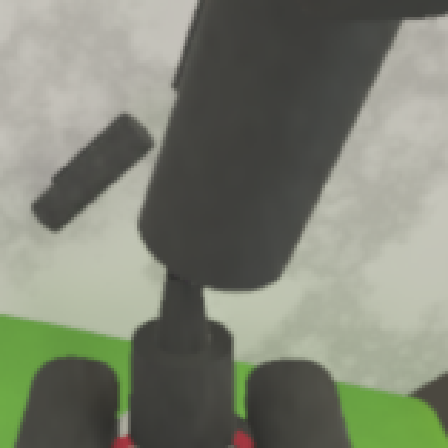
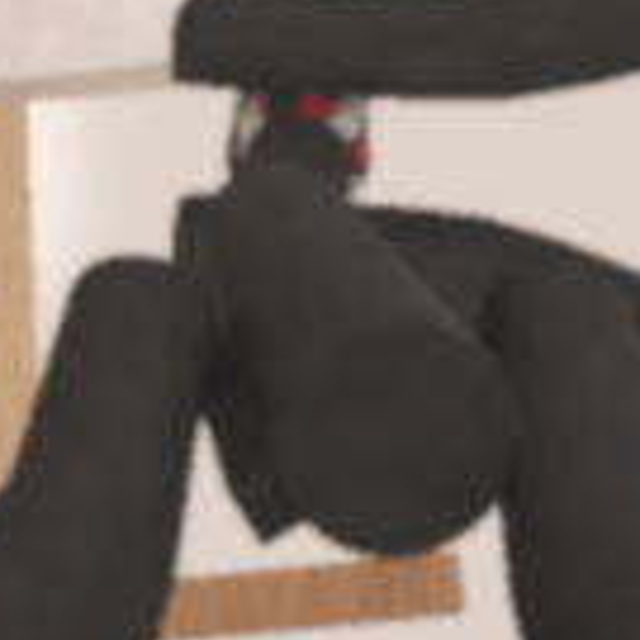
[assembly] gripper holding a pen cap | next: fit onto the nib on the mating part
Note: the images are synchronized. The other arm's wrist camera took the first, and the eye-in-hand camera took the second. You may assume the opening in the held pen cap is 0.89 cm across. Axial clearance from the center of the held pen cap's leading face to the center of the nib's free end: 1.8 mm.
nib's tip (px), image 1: (182, 272)
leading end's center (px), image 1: (211, 242)
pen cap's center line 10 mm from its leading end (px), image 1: (259, 120)
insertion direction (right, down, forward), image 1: [0.03, 0.86, 0.52]
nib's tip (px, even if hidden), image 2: (289, 256)
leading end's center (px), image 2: (273, 243)
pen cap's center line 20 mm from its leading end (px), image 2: (331, 334)
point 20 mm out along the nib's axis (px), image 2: (274, 436)
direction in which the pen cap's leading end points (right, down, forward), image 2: [-0.13, -0.22, 0.97]
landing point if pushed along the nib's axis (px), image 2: (275, 230)
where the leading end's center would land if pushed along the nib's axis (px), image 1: (211, 265)

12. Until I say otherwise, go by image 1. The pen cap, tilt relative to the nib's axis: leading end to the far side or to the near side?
far side

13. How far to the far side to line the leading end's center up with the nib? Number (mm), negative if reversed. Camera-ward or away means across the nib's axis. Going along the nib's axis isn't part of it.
-1.0

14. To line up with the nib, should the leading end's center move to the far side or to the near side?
near side

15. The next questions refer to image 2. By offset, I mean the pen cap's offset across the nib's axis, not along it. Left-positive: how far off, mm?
1.1 mm

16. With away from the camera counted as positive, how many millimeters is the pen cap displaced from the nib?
-1.9 mm

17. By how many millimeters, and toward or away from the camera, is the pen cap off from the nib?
1.9 mm toward the camera.
